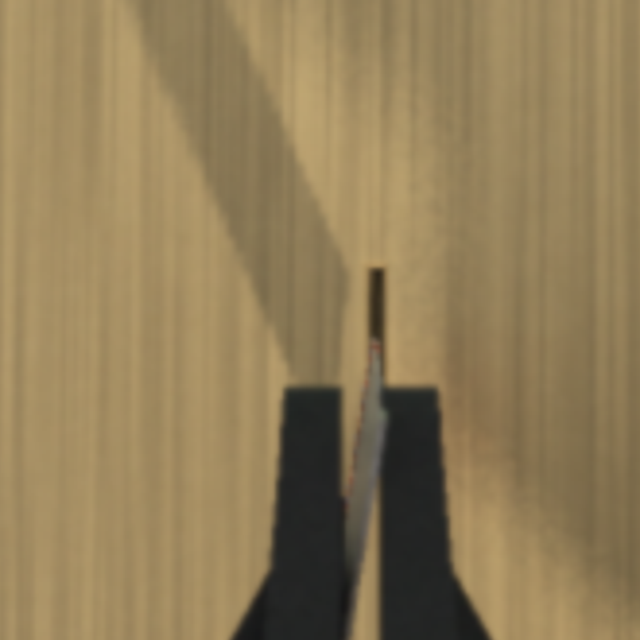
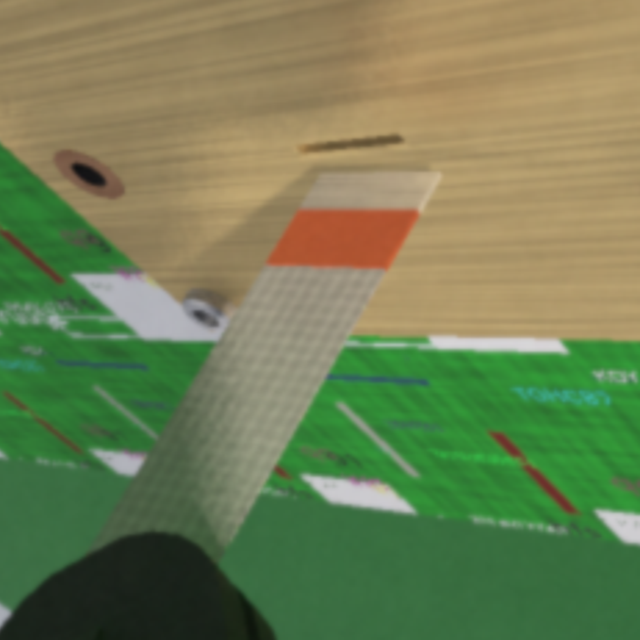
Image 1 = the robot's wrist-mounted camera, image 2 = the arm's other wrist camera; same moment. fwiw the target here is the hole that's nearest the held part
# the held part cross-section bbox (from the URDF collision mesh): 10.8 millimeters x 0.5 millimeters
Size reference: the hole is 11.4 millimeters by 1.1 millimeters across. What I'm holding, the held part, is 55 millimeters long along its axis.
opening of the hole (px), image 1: (375, 352)
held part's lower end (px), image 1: (361, 421)
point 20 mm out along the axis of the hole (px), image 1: (325, 345)
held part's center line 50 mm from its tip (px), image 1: (362, 530)
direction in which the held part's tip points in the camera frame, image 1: [-0.01, -0.03, 1.00]
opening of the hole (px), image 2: (347, 147)
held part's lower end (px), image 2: (379, 174)
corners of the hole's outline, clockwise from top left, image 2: (292, 148), (397, 136), (405, 145), (300, 156)
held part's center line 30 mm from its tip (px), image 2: (199, 476)
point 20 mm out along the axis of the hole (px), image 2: (241, 358)
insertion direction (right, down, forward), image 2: [0.44, -0.85, 0.28]
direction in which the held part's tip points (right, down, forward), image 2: [0.48, -0.77, 0.42]
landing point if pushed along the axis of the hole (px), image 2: (393, 146)
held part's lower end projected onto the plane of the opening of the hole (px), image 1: (367, 420)
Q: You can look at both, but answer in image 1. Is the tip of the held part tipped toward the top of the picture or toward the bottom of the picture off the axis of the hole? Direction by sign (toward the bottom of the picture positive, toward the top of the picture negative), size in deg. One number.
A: -5
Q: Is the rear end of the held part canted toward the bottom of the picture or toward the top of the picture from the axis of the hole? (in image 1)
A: down
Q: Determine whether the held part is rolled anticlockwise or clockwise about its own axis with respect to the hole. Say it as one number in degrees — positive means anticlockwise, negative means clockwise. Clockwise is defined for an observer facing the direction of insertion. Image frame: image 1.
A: -9
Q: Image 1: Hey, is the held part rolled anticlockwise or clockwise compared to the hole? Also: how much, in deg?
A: clockwise, 9 degrees
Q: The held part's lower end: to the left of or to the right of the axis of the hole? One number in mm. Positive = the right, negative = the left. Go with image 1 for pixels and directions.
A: -0.5
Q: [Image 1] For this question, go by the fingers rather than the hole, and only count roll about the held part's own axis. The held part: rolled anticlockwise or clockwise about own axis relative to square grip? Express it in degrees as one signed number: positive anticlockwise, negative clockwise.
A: -9
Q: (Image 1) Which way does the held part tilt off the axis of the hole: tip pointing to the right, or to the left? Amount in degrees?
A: left, 9 degrees
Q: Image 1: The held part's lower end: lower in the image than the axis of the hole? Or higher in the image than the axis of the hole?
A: lower
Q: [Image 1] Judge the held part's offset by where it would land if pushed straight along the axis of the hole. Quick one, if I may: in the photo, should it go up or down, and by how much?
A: Up, 4.6 mm
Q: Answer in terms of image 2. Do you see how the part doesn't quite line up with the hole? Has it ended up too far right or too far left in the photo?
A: It's ended up too far right.
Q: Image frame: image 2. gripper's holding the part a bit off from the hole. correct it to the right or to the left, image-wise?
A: to the left
